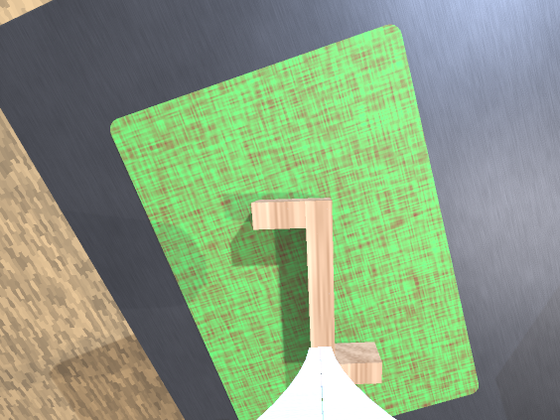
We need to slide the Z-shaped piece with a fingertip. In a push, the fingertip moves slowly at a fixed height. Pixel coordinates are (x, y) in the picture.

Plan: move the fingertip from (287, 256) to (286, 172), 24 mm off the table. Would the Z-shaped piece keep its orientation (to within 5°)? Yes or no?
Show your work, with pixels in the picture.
In the picture, it goes mostly up.
The center of mass is at (320, 292). Projected to the push's height, it's at (321, 297).
The push's line passes left of the center of mass.
Pushing up, left of the center of mass, turns it clockwise.
Answer: No
